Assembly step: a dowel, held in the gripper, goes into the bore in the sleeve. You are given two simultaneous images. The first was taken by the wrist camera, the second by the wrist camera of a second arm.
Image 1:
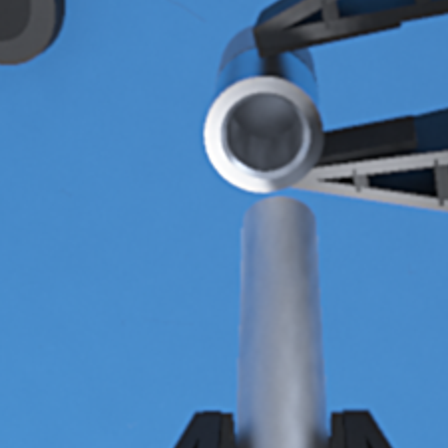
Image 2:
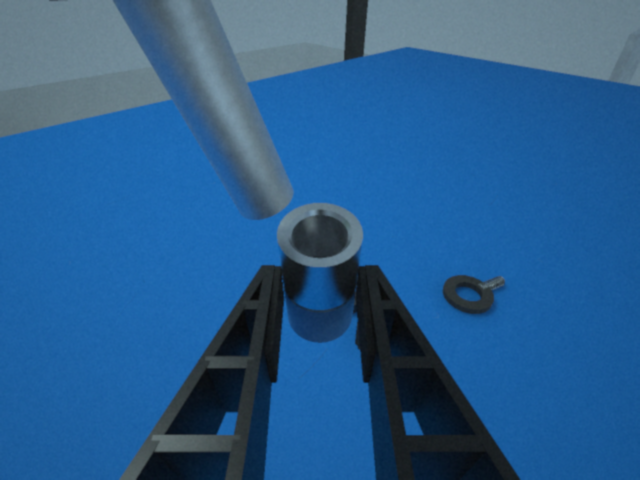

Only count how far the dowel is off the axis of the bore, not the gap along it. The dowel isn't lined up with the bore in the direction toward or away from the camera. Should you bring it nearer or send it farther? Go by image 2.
Nearer
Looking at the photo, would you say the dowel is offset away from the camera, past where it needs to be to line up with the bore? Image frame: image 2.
Yes
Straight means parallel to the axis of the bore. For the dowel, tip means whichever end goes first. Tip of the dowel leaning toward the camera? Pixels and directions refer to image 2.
Yes
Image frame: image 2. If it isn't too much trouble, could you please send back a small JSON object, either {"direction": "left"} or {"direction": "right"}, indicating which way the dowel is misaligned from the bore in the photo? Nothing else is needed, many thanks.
{"direction": "left"}
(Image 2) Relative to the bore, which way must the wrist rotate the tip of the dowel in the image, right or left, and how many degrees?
Left, 16 degrees
